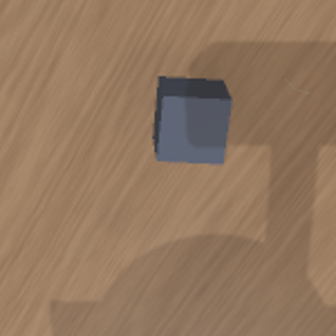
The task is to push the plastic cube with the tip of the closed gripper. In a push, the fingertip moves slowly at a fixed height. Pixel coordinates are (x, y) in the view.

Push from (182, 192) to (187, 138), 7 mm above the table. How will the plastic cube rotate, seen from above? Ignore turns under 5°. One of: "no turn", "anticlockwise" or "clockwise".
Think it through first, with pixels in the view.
In the view, it goes mostly up.
The center of mass is at (190, 119). Projected to the push's height, it's at (189, 115).
The push's line passes through the center of mass.
Pushing up, through the center of mass, slides it with almost no turn.
Answer: no turn
